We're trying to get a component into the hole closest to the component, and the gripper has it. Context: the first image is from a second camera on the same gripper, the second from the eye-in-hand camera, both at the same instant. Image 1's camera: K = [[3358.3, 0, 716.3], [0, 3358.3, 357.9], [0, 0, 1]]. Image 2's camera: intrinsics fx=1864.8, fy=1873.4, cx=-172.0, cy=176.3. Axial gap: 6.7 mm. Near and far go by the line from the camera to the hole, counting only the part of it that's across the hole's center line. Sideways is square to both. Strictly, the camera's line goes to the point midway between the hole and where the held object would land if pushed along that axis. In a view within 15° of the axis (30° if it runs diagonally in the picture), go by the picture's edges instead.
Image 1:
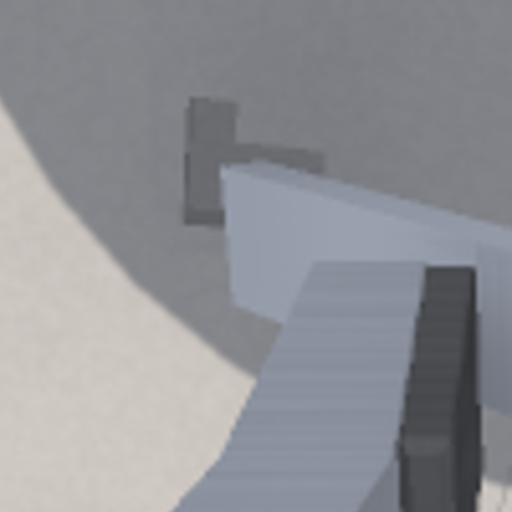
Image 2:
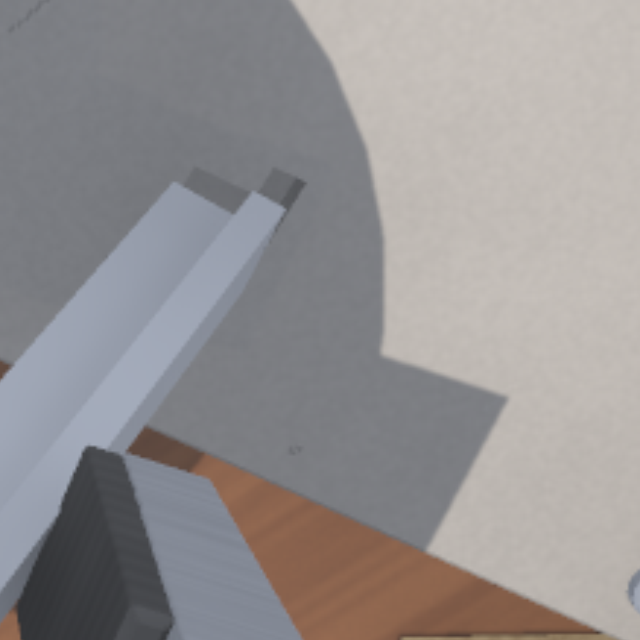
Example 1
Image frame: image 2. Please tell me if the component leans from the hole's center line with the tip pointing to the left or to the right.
right

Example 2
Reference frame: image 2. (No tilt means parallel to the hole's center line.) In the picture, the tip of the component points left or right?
right

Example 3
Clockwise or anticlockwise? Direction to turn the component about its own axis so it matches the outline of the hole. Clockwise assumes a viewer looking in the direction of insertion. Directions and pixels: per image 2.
clockwise

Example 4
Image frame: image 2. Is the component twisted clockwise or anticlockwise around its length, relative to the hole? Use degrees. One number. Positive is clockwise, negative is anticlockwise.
-6.9

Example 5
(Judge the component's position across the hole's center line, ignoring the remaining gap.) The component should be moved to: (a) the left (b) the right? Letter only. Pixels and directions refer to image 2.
b

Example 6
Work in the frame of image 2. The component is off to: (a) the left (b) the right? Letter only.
a

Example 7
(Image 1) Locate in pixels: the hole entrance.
[254, 167]

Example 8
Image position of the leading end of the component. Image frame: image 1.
[292, 227]

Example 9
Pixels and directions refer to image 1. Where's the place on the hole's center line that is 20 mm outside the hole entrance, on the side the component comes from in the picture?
[208, 325]

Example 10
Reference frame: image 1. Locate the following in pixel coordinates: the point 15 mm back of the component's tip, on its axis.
[390, 258]

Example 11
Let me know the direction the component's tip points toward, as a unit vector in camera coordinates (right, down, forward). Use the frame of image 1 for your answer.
[-0.43, -0.14, 0.89]

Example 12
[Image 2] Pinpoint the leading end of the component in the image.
[215, 223]

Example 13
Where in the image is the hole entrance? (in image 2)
[231, 205]

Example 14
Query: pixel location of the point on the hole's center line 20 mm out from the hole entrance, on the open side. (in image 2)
[290, 330]

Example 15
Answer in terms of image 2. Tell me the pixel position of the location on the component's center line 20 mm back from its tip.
[95, 372]

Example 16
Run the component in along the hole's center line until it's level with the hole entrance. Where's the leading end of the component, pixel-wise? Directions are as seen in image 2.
[199, 186]

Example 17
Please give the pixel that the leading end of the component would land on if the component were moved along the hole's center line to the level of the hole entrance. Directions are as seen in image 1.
[305, 177]
